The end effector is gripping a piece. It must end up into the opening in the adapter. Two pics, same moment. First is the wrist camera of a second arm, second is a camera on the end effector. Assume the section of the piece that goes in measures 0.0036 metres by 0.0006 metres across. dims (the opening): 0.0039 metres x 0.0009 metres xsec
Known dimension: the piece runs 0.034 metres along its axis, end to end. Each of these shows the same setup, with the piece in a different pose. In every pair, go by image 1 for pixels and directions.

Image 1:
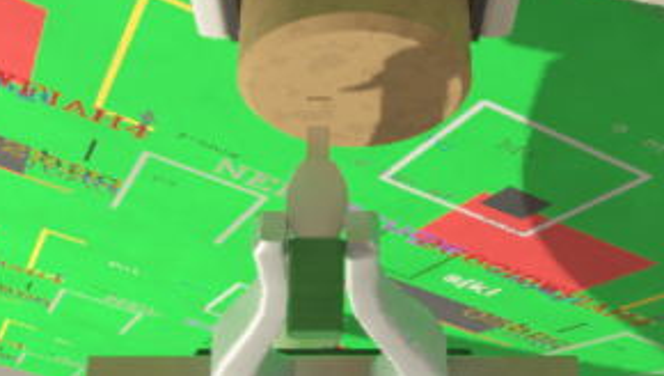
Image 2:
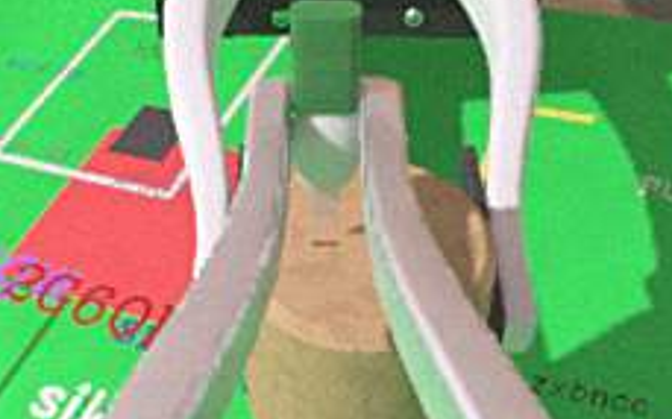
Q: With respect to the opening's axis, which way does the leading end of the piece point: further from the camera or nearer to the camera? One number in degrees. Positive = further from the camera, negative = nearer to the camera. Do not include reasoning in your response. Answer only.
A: 0
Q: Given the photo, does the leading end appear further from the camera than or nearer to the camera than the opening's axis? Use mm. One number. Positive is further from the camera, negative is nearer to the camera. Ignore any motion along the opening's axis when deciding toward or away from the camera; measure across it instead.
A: 0.0
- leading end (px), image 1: x=318, y=127
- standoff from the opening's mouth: 5.2 mm

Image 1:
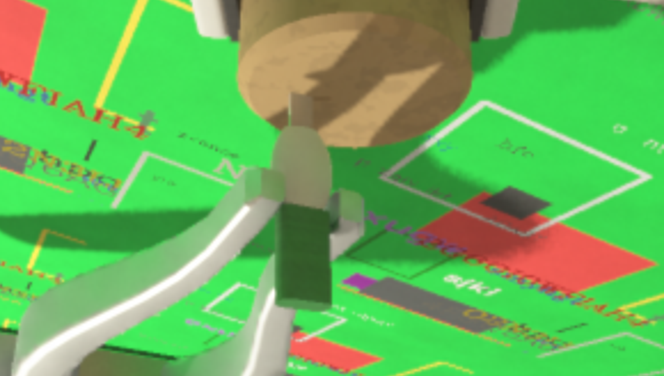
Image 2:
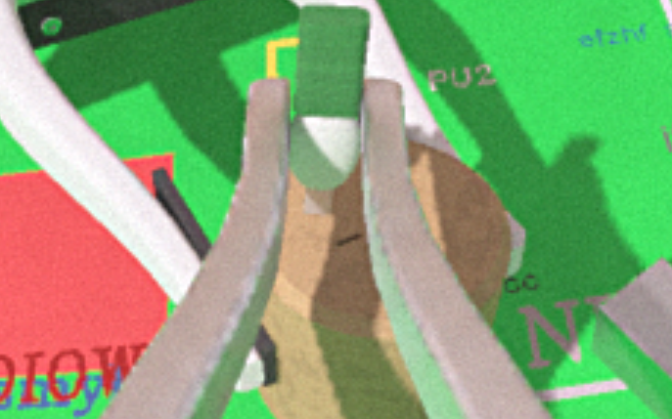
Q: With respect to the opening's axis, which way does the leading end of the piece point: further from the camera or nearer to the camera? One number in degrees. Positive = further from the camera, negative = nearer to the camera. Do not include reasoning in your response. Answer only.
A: 0
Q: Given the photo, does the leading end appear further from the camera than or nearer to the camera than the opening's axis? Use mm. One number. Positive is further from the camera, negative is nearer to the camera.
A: -4.4
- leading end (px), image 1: x=300, y=95
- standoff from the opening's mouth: 2.2 mm

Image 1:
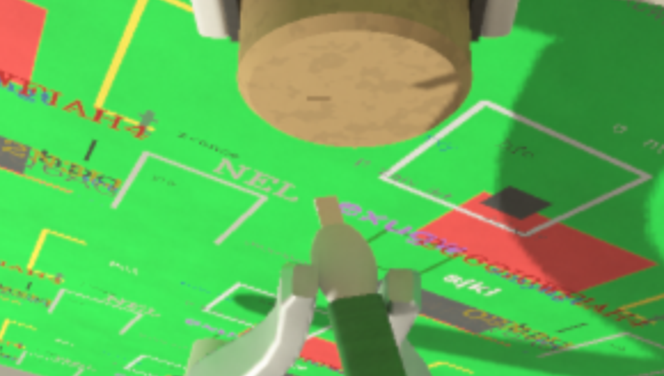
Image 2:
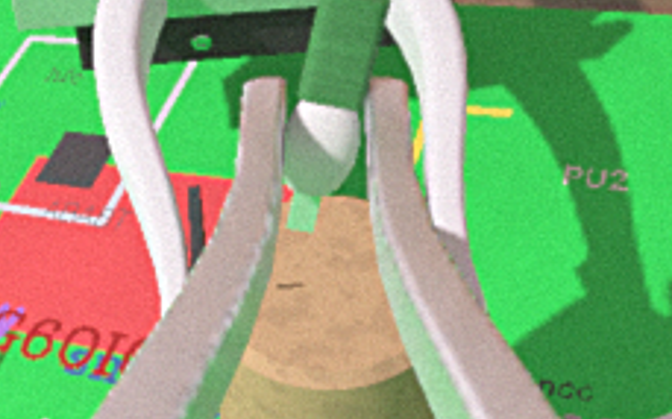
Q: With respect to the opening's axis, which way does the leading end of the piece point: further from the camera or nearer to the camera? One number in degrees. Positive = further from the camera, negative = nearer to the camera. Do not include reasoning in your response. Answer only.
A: 12
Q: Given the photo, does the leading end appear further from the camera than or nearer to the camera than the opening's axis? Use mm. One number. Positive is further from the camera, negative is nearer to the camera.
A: 3.4
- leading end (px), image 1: x=325, y=197
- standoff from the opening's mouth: 15.8 mm

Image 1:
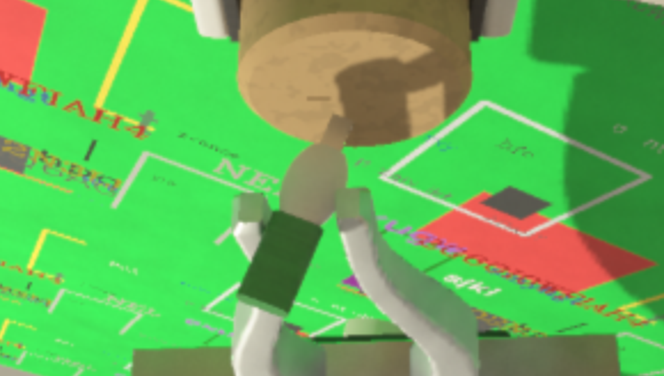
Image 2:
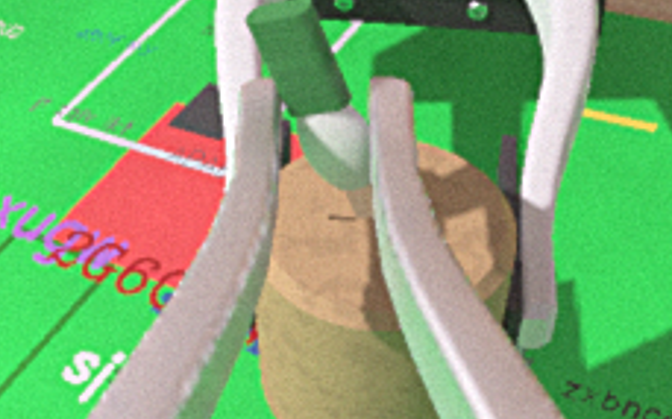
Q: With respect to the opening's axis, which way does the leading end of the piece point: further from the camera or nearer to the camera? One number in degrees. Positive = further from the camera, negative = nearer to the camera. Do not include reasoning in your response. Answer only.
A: 1
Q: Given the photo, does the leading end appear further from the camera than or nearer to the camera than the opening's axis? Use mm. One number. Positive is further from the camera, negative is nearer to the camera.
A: 1.5
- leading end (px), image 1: x=343, y=117
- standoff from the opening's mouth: 2.6 mm

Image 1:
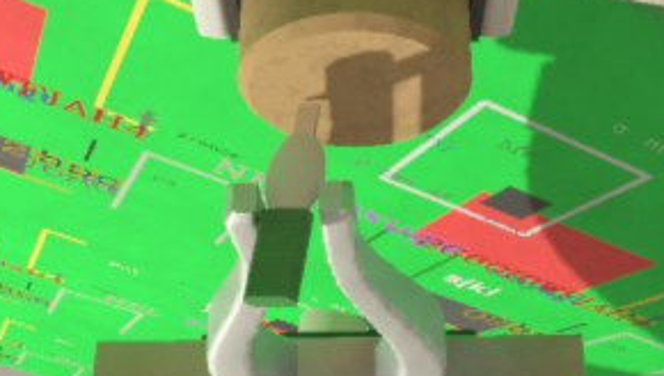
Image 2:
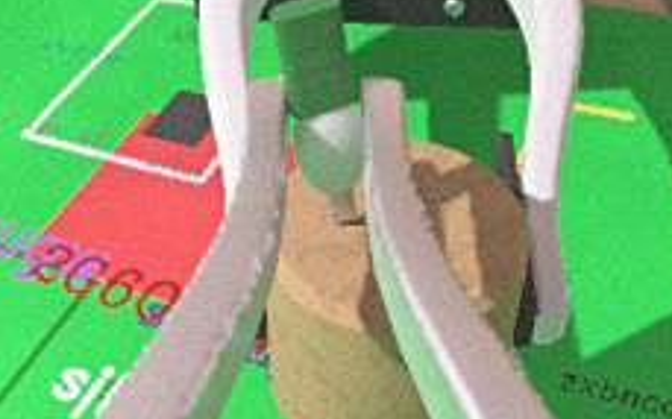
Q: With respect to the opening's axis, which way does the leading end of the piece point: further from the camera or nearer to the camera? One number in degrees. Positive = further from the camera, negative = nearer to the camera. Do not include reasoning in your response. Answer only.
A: 2
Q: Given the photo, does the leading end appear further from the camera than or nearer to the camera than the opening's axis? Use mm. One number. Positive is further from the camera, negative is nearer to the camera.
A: 0.5
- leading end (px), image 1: x=309, y=105
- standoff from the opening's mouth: 1.0 mm
